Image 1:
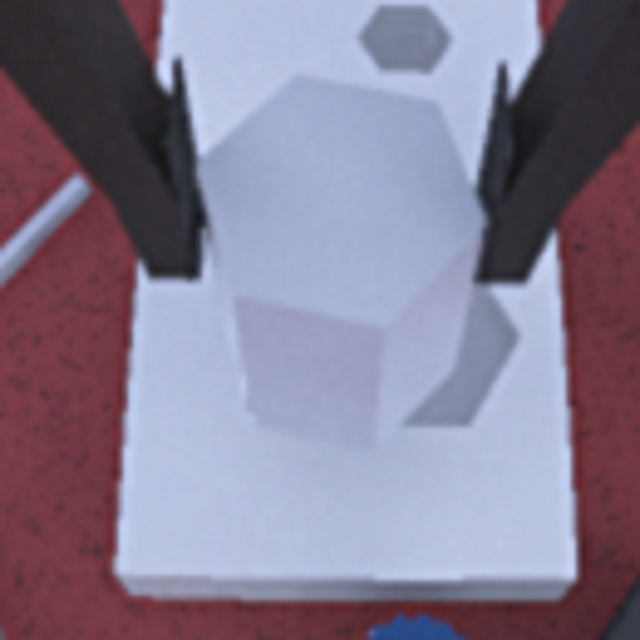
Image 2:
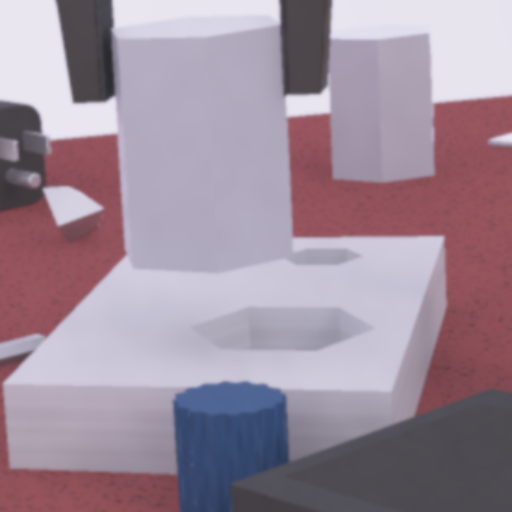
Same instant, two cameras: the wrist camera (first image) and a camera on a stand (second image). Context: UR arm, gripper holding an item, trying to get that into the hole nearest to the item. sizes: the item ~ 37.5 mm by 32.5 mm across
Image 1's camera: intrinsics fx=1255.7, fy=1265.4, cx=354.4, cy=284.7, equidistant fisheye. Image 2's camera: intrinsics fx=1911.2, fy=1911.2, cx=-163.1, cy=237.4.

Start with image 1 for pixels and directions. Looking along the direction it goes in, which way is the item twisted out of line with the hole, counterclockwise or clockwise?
It's twisted 12° clockwise out of line.

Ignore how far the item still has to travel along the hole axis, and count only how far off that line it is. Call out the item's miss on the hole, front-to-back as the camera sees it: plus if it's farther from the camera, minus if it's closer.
-10.8 mm

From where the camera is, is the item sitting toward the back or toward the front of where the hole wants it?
front

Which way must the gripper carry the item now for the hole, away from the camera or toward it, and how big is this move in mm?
Away from the camera, 10.8 mm.

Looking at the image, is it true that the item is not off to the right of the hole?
Yes

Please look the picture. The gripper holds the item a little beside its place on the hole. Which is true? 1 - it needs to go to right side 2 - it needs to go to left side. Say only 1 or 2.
1

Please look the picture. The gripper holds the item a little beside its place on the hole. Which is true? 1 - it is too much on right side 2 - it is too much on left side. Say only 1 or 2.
2
